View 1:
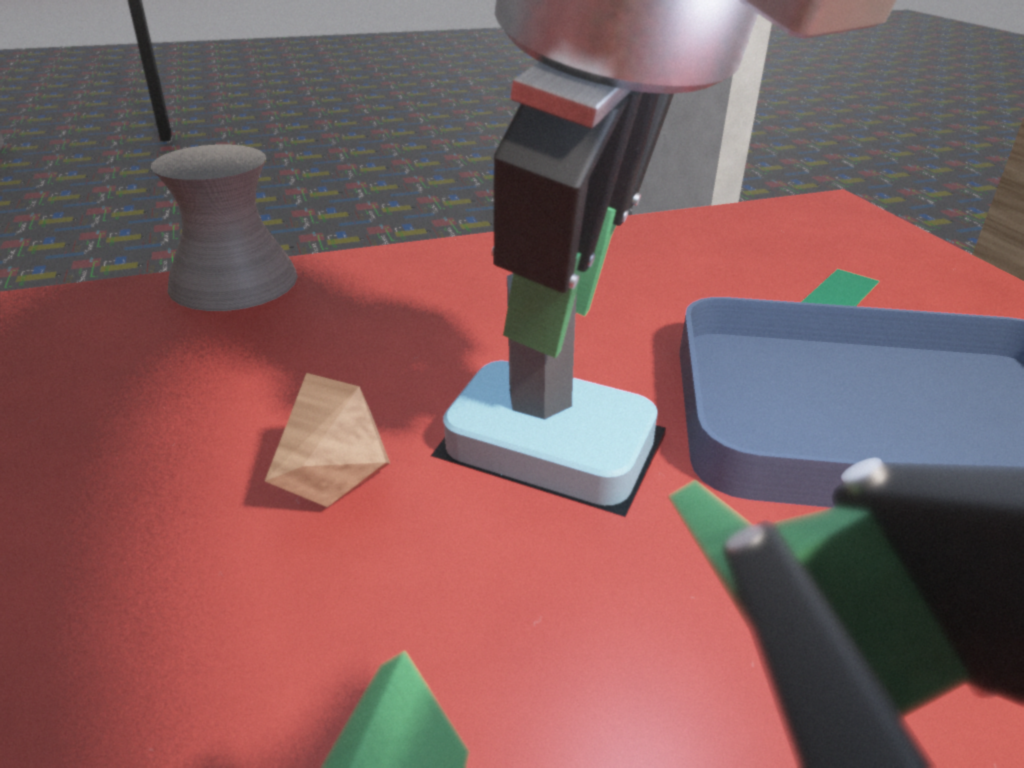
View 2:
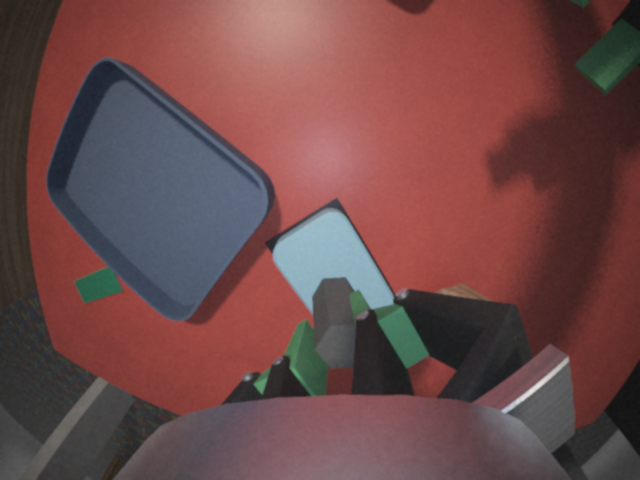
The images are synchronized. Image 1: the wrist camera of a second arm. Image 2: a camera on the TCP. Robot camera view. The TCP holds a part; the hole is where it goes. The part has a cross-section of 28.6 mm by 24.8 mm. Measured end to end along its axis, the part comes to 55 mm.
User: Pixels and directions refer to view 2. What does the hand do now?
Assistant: It's lined up and straight, so push it straight in.
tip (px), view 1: (540, 397)
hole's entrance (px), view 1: (540, 397)
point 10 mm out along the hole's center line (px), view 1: (540, 378)
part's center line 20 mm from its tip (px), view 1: (540, 358)
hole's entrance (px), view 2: (334, 295)
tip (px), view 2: (334, 295)
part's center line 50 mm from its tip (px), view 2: (344, 341)
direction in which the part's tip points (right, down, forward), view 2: [-0.05, -0.25, 0.97]
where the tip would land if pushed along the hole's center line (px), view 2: (334, 295)
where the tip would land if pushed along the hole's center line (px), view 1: (540, 397)
